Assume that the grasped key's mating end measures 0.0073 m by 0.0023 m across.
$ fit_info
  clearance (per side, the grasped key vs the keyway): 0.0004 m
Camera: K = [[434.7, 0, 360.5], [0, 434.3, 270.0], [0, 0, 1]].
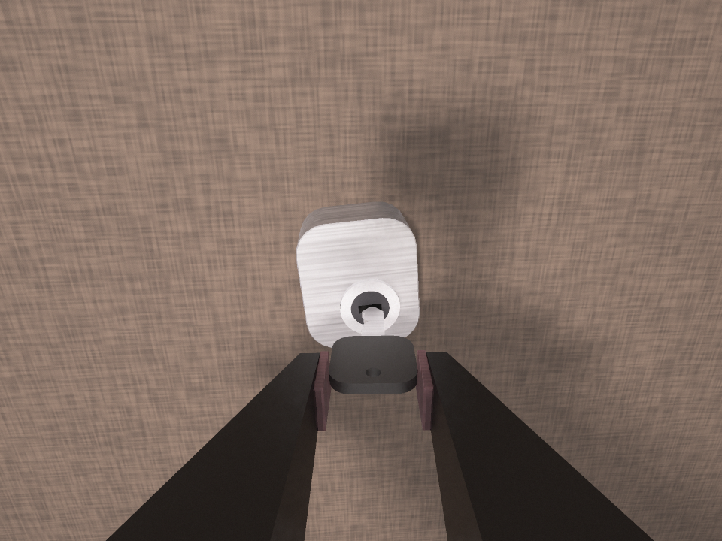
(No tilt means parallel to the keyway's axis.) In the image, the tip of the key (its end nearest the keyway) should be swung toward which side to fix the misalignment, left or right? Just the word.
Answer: left
